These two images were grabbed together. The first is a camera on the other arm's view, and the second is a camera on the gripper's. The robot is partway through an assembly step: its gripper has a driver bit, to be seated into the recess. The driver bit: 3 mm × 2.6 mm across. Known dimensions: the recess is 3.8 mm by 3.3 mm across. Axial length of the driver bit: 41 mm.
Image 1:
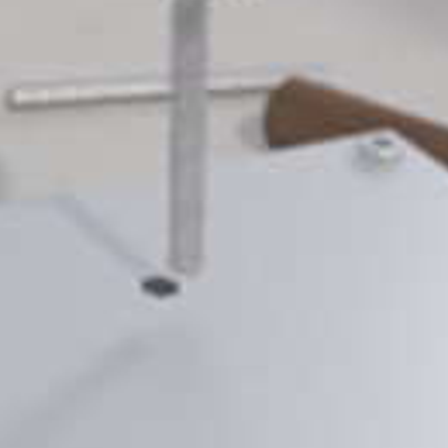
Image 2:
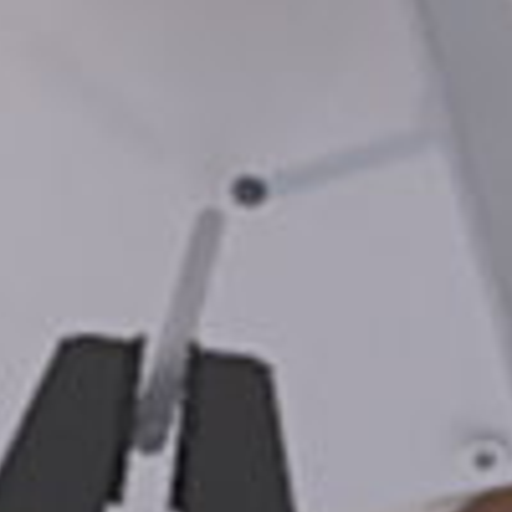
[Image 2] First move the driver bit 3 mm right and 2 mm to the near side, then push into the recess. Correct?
Not yet. Tilt the driver bit's back end 3.2 degrees right and 4.1 degrees to the far side, pivoting on its tip. Turn it 23.8 degrees counterclockwise, as seen from its back end. Then make that move, and slide it straight in.
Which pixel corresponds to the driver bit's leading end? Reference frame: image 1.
x=185, y=269
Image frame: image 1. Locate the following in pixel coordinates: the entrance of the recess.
x=160, y=286
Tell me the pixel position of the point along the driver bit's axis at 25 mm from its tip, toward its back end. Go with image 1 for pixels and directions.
x=190, y=9
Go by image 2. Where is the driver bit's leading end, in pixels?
x=211, y=220
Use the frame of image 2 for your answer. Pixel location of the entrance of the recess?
x=249, y=191
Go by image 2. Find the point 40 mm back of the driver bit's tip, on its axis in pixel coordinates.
x=149, y=438
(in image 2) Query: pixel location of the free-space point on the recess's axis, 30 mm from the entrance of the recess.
x=228, y=365
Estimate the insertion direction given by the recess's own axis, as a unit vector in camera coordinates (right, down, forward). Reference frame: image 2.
[0.07, -0.48, 0.87]
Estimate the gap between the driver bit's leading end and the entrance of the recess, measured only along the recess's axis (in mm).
4 mm
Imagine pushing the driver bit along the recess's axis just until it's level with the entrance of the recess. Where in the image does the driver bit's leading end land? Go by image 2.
x=214, y=201
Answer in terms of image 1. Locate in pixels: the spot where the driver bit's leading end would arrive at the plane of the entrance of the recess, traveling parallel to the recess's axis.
x=181, y=306
